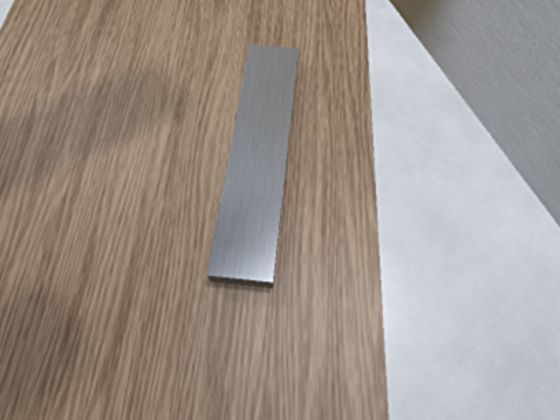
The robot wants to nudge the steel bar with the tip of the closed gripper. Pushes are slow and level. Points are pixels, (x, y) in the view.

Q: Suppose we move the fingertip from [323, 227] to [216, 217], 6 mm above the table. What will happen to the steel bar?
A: It slides, and turns clockwise by about 25° (seen from above).
